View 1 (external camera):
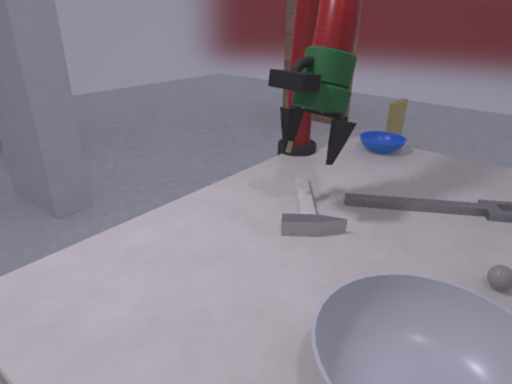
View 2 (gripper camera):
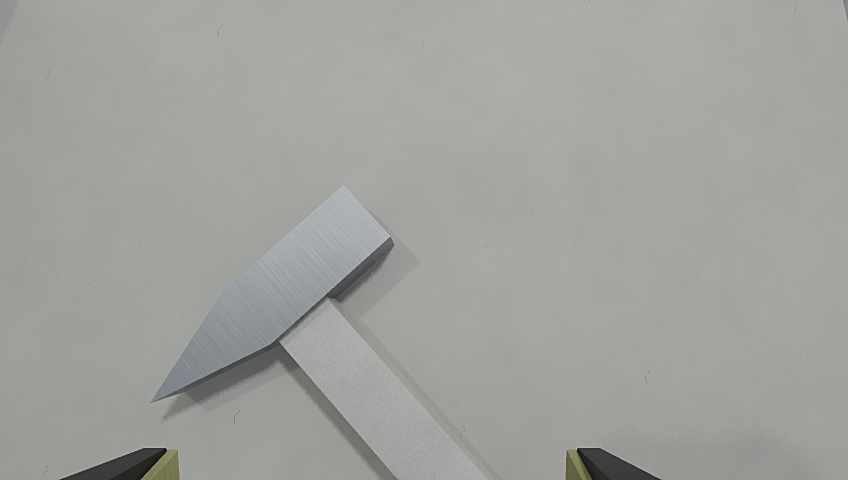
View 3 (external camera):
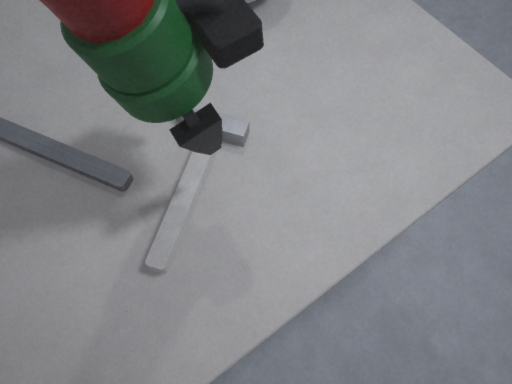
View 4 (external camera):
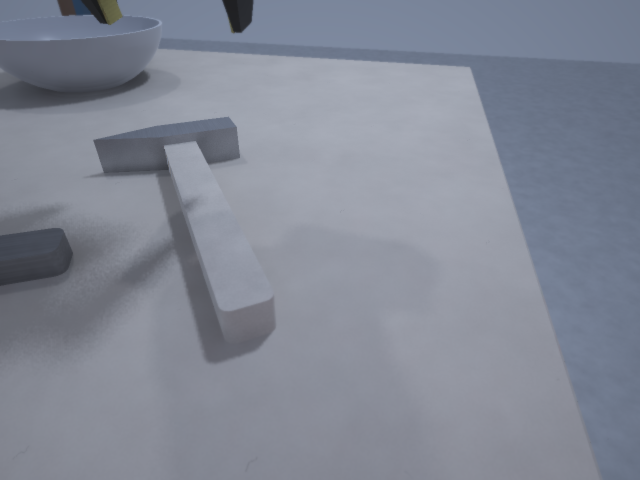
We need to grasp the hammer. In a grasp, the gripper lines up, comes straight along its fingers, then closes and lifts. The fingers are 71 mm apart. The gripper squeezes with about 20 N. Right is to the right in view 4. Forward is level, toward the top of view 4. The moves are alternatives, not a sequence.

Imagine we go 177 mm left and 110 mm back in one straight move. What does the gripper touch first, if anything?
Nothing

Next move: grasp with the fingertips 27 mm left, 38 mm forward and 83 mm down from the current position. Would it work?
No.

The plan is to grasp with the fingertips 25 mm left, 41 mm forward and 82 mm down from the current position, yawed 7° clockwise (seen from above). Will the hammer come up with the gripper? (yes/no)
no

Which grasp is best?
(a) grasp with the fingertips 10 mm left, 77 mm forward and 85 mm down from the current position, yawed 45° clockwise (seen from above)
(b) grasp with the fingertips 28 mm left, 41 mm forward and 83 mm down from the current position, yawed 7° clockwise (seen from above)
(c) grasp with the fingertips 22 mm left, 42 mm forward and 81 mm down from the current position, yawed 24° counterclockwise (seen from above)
(a)

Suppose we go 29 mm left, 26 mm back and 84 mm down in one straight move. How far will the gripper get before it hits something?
About 86 mm

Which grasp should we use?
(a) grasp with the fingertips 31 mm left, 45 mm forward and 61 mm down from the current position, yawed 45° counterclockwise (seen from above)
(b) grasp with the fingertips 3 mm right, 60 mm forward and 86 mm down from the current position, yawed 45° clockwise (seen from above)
(b)

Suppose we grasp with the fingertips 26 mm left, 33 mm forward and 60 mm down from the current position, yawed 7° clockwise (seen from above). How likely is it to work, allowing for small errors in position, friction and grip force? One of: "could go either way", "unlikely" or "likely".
unlikely

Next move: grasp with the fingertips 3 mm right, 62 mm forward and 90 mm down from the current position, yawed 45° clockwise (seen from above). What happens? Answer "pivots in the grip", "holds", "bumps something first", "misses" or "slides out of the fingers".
holds

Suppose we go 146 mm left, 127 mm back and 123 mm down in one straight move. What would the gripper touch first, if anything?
The wrench

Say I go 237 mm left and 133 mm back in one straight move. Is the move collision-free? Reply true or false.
true
